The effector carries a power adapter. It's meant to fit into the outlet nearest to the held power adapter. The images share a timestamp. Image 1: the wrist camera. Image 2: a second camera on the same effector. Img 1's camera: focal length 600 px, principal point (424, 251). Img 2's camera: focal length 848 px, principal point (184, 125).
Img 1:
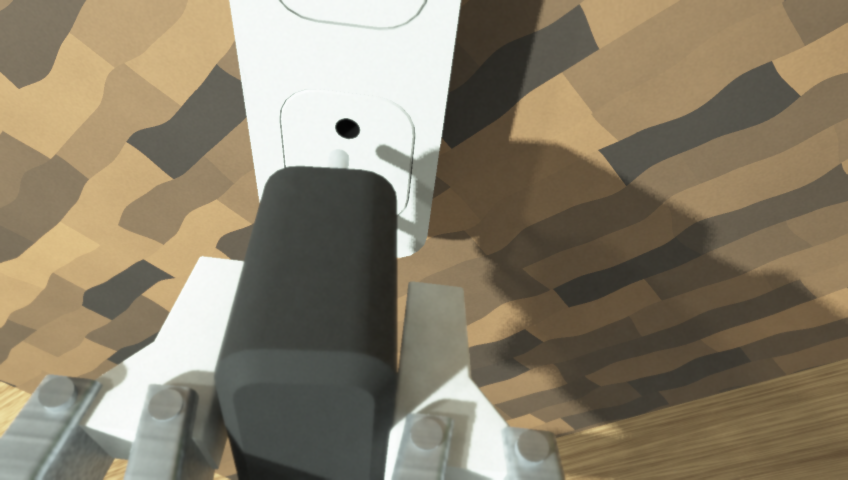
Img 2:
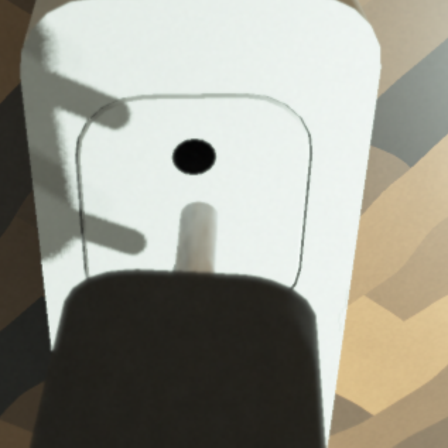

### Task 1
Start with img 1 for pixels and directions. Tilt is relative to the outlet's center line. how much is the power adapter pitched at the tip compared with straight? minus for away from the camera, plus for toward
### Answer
-6.0°
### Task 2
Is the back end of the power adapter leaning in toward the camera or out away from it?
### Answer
toward
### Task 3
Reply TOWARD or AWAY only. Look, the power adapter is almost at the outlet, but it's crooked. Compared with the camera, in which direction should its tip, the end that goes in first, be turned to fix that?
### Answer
TOWARD
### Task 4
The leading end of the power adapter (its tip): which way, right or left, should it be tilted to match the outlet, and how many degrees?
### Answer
Right, 4.6°
